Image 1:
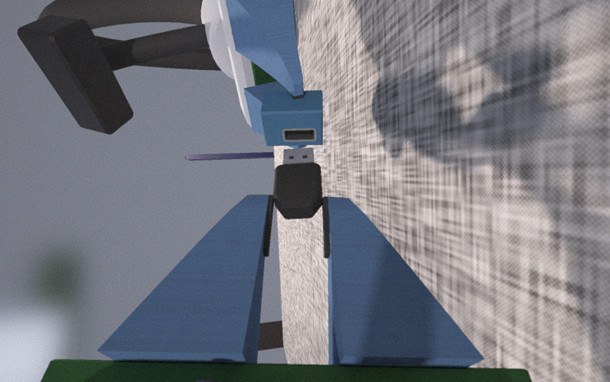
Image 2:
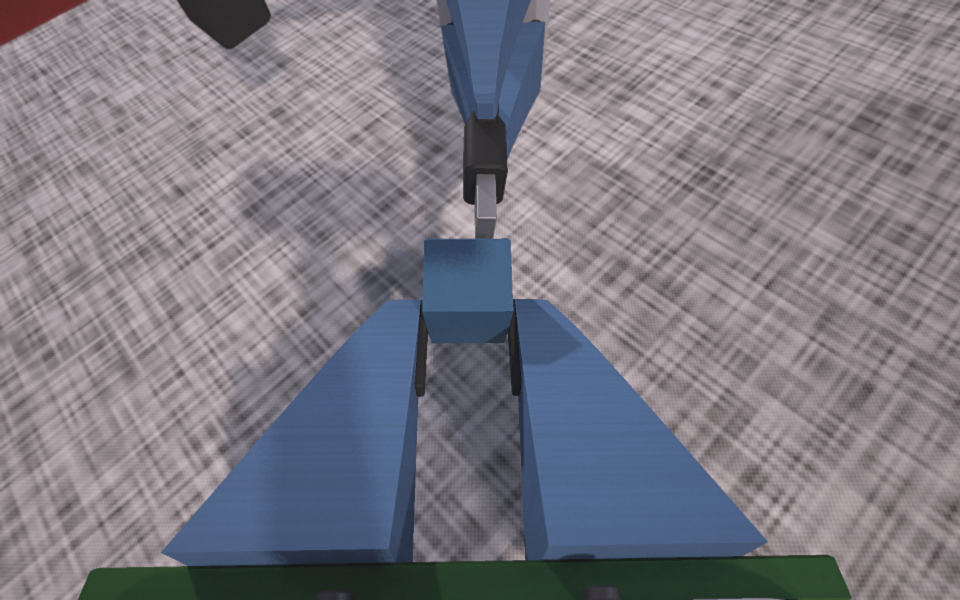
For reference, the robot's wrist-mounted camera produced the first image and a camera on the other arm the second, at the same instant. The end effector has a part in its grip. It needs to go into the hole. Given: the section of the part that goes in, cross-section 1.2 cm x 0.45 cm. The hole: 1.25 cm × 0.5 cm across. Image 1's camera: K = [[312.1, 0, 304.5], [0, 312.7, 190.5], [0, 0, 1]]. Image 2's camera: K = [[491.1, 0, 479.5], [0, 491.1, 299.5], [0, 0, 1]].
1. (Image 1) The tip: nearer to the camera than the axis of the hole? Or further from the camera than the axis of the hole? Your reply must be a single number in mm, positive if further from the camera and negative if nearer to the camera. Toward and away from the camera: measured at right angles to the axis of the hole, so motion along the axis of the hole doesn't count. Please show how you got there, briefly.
Image 1: tip at [298, 152], hole at [299, 135]
Image 2: tip at [485, 230], hole at [478, 265]
Let g be the gap along the axis, d the offset away from image 1's camera, and s the offset to the right in image 1
s ≈ 0.1 mm
In image 1 it looks 6.8 mm out along the axis: 0.61 g + 0.79 d = 6.8
In image 2 it looks 8.2 mm out along the axis: 0.92 g + 0.03 d - 0.39 s = 8.2
Solving: g = 8.9 mm, d = 1.7 mm
Final answer: 1.7

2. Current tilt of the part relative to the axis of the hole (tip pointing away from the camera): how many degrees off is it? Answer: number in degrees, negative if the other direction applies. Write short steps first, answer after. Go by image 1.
If it were straight, the part would be seen about 40° from end-on
It's seen about 40° from end-on
Its tail end leans 40 - 40 = 0°
Final answer: 0

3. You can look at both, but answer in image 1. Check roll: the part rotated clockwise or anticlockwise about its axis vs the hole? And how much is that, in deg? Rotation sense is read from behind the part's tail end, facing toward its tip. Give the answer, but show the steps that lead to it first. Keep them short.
Across its tip, its midline runs from [284, 153] to [313, 151]
Matched to the hole, that would run from [284, 152] to [313, 151]
So it's rolled about 2° anticlockwise
Final answer: 2 degrees anticlockwise

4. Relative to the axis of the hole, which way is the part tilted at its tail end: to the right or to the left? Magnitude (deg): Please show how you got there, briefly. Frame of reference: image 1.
Tip at [298, 152]
30 mm back along its center line: [298, 209]
If it were straight, that would be at [295, 209]
The difference has a component of 2.5 px to the right
At about 2.93 px/mm, that's 2.5 / 2.93 = 0.9 mm
Its tail end leans asin(0.9 / 30) = 2° that way, so its tip points to the left
Final answer: 2 degrees right
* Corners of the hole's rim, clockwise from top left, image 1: [284, 130], [314, 129], [314, 139], [285, 140]
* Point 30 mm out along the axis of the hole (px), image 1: [296, 187]
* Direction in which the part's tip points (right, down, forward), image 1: [-0.01, -0.74, 0.68]
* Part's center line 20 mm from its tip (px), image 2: [484, 160]
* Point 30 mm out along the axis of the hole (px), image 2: [477, 155]
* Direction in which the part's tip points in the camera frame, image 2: [0.01, 0.93, -0.36]
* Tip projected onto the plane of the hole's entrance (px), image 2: [486, 265]
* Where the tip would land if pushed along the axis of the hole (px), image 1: [299, 138]
